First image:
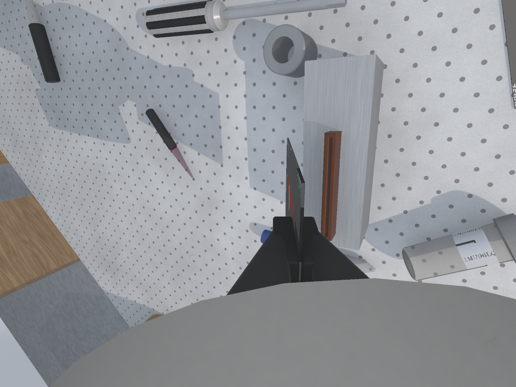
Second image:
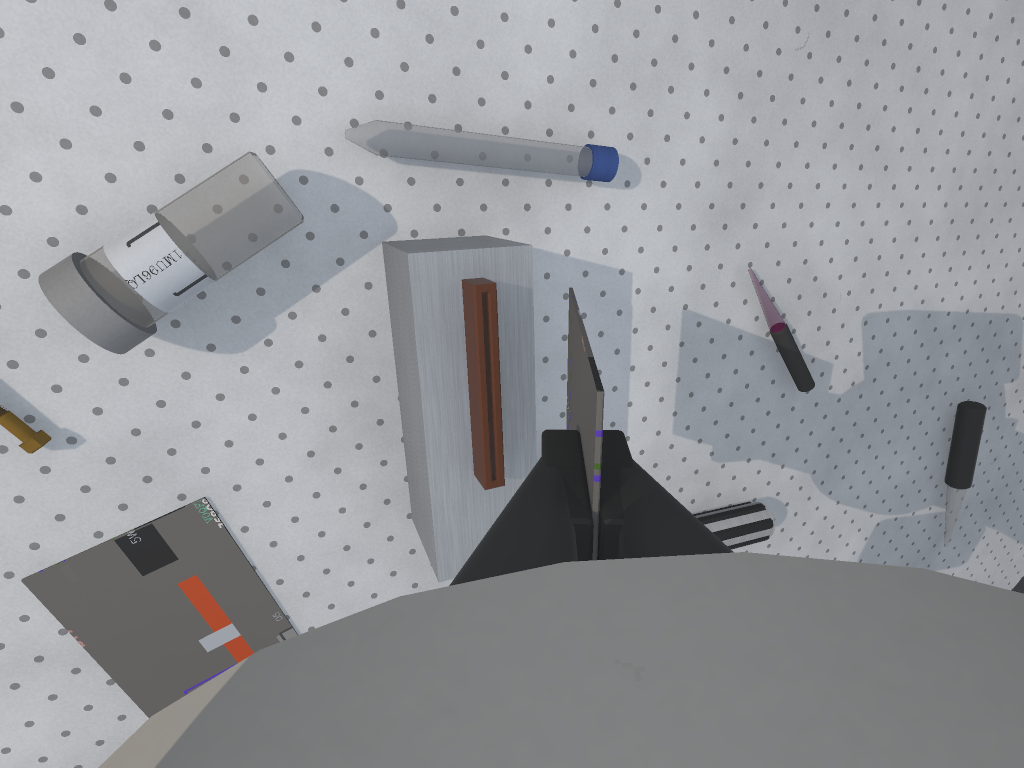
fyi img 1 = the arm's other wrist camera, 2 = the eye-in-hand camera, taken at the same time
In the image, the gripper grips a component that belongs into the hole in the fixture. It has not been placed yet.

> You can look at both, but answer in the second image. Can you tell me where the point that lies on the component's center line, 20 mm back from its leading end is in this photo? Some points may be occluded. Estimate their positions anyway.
(571, 407)
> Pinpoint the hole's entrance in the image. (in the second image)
(490, 393)
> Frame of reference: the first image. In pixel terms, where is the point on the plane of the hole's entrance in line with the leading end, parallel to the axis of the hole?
(288, 185)
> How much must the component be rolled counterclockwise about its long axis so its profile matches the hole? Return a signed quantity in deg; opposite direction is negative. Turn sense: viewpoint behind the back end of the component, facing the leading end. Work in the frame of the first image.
1
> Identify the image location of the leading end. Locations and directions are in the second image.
(568, 382)
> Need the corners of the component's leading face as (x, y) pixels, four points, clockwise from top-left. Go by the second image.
(569, 292), (572, 292), (568, 464), (565, 464)
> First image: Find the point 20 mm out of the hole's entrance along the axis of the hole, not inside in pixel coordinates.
(316, 201)
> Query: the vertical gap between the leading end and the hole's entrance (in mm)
2.3
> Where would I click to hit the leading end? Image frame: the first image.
(286, 186)
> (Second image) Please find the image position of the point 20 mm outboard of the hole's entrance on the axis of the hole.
(518, 418)
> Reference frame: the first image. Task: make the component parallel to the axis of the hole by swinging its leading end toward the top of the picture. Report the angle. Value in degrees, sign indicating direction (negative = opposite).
0
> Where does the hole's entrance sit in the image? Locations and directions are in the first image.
(327, 189)
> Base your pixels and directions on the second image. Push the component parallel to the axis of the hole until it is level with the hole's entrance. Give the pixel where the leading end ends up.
(565, 380)
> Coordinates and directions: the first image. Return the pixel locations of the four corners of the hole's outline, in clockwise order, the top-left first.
(328, 139), (331, 139), (327, 235), (324, 234)
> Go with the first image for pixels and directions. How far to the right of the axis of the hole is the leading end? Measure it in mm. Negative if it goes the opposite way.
-22.6
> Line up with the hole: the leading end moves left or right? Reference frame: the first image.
Right
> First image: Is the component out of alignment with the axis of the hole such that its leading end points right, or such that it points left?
Left
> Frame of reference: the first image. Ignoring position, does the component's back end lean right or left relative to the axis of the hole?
Right
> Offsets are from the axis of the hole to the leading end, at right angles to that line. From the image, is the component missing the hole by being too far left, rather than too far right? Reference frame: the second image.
No
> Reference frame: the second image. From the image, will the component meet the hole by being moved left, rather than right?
Yes
